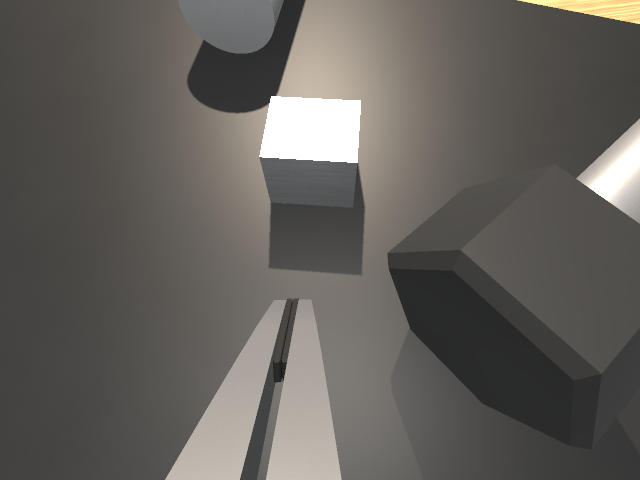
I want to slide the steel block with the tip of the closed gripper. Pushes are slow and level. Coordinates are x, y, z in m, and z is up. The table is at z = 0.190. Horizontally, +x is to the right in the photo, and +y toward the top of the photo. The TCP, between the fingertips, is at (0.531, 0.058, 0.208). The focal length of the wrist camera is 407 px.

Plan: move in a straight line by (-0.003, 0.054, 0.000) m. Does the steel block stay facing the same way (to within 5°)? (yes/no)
no
